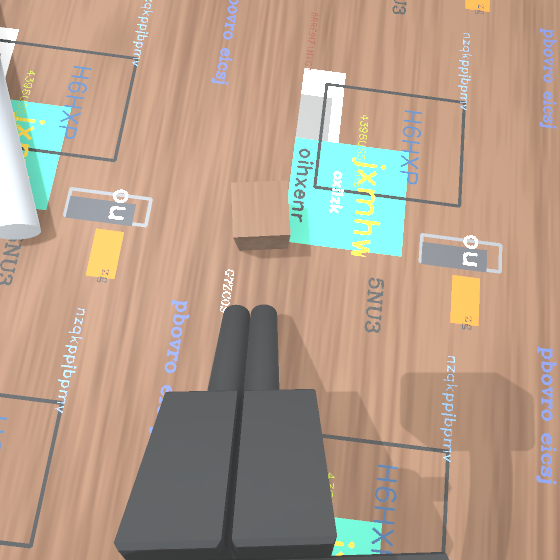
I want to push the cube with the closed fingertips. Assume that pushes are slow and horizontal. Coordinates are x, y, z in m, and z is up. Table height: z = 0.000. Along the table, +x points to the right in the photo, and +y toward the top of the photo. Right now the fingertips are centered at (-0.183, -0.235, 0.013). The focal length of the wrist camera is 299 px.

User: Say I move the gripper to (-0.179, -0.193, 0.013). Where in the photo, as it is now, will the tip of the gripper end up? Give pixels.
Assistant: (261, 233)

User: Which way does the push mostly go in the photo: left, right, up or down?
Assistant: up

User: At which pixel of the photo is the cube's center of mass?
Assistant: (261, 218)

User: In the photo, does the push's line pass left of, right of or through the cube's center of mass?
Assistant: Through it

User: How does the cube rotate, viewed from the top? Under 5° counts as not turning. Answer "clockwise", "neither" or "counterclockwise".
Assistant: neither
